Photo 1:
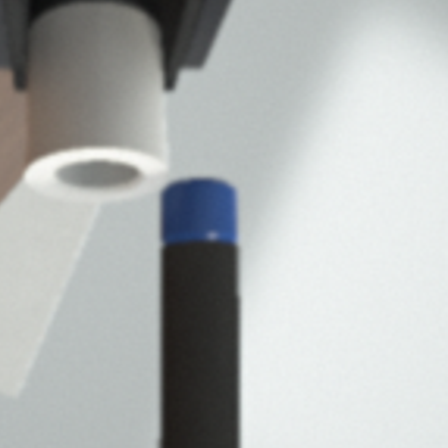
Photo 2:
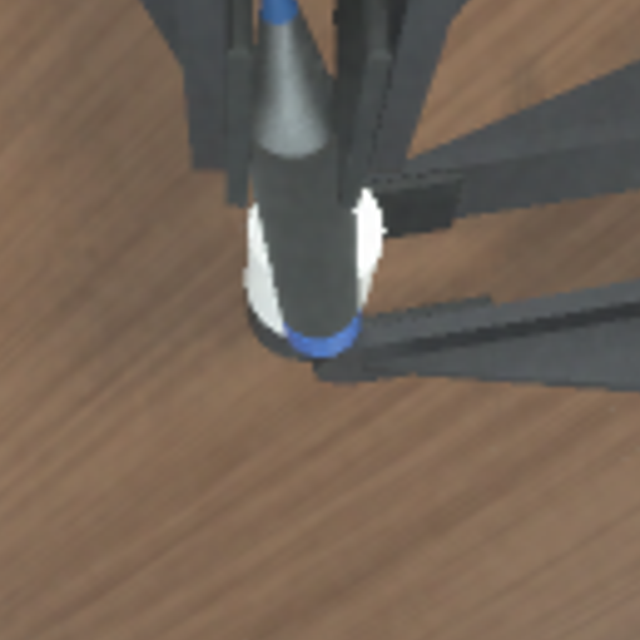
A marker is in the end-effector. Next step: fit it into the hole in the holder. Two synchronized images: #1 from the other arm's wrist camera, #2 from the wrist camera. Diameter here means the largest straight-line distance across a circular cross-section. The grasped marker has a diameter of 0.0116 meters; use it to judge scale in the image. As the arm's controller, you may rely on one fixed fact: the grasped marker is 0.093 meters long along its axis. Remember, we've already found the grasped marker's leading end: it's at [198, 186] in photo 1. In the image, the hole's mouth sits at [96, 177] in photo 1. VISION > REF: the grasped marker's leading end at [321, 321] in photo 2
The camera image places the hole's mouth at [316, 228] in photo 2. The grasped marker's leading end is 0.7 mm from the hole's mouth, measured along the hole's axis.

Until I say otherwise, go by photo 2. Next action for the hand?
Swing the marker's tail end 6 degrees right, pivoting on its leading end. Shift the marker 3.4 mm left and 14.8 mm farther from the camera. Then slide it straight in.

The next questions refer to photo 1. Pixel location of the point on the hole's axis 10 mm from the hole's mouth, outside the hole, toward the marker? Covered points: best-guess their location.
[98, 243]

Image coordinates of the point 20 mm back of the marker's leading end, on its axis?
[200, 320]

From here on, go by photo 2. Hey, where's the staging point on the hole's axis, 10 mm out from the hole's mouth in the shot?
[320, 202]

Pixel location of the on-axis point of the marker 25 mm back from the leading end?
[313, 260]

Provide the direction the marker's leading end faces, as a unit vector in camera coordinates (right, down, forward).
[0.12, 0.36, 0.93]

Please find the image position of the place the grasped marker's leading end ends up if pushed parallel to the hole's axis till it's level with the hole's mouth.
[321, 323]

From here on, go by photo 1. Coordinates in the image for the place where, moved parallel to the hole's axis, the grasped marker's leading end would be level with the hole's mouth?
[197, 181]

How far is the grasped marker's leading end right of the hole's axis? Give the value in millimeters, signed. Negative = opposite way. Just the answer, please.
14.8

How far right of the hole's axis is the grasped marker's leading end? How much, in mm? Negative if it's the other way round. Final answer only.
14.8

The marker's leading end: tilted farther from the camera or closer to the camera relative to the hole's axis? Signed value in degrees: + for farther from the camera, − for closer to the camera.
-6
